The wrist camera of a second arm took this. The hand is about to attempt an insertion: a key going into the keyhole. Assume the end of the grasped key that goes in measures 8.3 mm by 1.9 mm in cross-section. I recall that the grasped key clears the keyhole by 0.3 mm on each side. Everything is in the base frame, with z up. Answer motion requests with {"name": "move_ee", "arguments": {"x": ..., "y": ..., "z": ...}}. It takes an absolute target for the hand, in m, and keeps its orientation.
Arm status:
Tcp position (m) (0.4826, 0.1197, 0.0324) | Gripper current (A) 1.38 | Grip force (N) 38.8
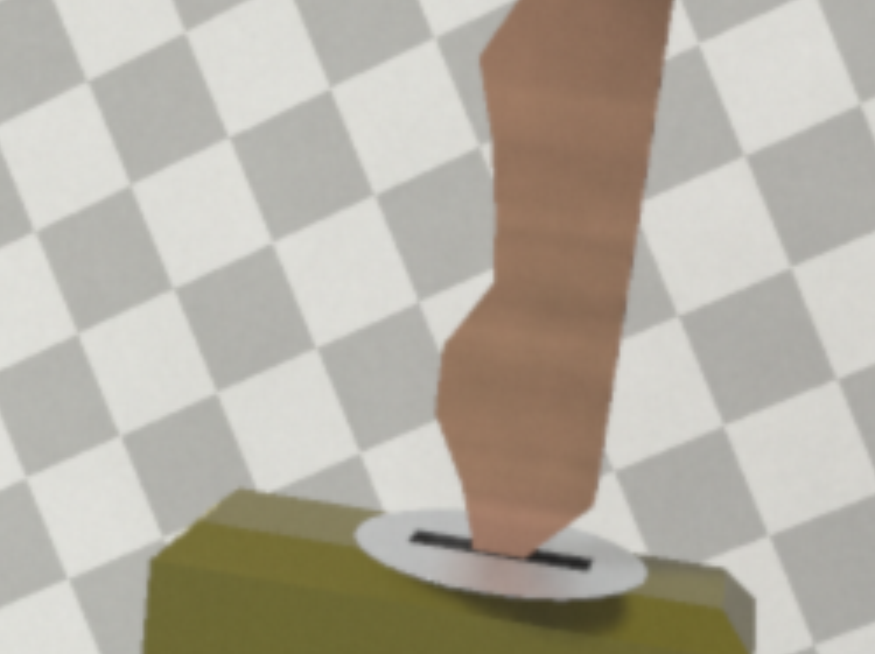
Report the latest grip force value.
38.8 N

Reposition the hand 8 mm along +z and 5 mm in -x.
{"name": "move_ee", "arguments": {"x": 0.4776, "y": 0.1197, "z": 0.0404}}
